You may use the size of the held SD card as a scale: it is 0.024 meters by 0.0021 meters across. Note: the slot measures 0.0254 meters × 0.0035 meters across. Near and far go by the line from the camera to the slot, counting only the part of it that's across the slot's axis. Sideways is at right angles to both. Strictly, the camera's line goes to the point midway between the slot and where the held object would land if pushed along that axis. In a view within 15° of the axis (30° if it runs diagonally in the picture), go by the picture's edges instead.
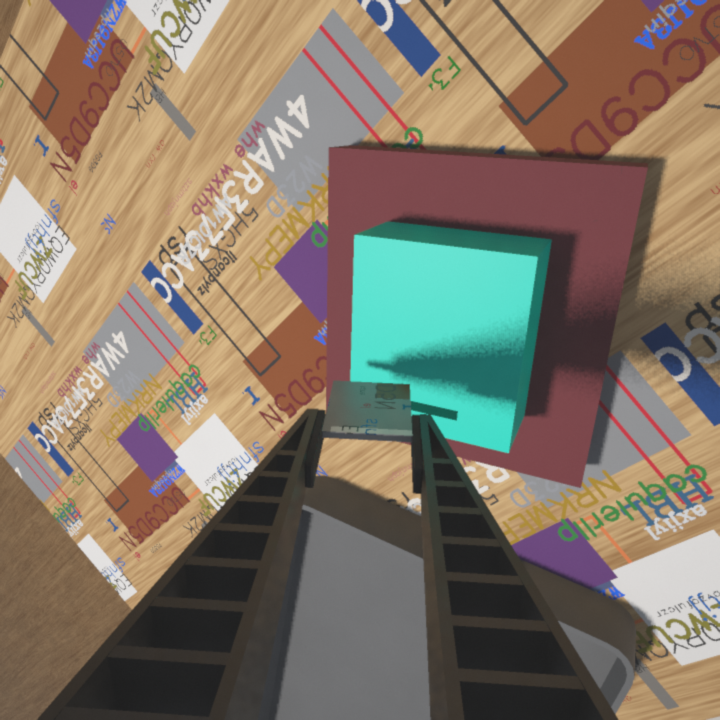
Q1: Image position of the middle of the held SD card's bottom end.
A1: (371, 384)
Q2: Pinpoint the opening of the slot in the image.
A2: (420, 407)
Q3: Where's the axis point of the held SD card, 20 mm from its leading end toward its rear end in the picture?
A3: (368, 415)
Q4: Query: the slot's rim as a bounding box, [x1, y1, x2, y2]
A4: [384, 394, 457, 420]
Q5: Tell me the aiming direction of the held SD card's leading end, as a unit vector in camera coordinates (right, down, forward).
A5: [0.06, -0.39, 0.92]
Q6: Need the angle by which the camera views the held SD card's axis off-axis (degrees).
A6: 26
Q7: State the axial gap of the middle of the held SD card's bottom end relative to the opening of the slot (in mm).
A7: 12
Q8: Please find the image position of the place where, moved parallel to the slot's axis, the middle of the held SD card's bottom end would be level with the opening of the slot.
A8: (386, 370)
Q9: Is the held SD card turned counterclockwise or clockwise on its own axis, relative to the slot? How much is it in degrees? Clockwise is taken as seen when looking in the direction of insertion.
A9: 0 degrees
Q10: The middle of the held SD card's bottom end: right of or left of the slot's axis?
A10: left
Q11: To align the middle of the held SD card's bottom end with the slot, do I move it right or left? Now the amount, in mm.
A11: 16 mm right
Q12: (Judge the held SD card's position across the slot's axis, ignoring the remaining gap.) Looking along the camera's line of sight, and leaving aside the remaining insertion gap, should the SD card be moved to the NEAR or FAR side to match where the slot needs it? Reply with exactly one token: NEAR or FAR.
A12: FAR
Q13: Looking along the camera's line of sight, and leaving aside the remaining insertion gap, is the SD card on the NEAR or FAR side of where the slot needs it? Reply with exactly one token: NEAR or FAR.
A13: NEAR
